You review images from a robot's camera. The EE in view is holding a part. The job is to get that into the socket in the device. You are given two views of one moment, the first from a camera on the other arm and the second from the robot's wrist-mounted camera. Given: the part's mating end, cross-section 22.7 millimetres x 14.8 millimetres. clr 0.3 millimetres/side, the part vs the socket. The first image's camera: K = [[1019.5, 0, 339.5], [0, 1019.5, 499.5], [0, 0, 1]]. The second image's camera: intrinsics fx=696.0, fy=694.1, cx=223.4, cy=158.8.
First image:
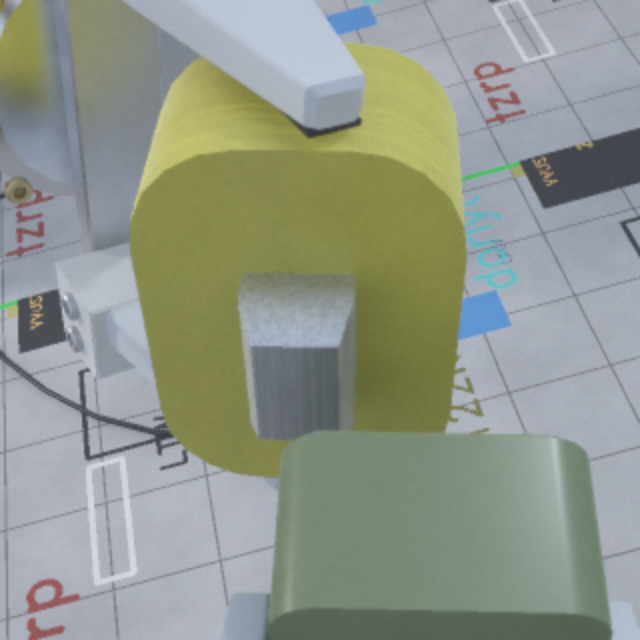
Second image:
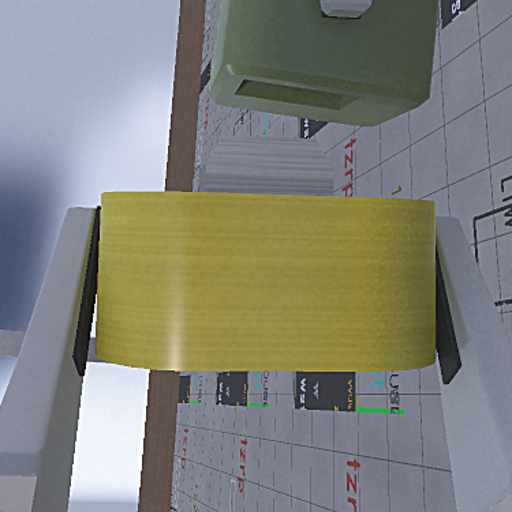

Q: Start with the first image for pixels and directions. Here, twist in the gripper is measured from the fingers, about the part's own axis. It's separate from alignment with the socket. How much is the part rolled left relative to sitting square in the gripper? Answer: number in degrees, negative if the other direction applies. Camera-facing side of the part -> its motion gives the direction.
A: 6
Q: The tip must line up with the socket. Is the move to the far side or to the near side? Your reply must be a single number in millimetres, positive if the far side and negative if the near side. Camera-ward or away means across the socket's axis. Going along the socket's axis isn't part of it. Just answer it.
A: 6.6
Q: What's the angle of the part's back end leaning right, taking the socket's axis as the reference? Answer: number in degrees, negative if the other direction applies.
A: 0
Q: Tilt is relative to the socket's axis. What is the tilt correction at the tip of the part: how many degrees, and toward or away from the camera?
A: 6° away from the camera
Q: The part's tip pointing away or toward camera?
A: toward
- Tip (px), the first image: (296, 395)
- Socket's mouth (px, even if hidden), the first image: (384, 502)
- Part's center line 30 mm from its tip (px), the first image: (308, 256)
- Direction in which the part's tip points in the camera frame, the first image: [-0.03, 0.76, -0.64]
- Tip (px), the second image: (263, 140)
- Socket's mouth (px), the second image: (294, 95)
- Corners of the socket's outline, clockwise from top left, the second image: (244, 79), (360, 97), (339, 110), (234, 94)
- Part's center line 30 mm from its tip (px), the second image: (260, 304)
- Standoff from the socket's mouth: 12.0 mm
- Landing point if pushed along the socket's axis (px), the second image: (271, 78)
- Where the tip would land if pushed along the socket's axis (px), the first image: (291, 469)
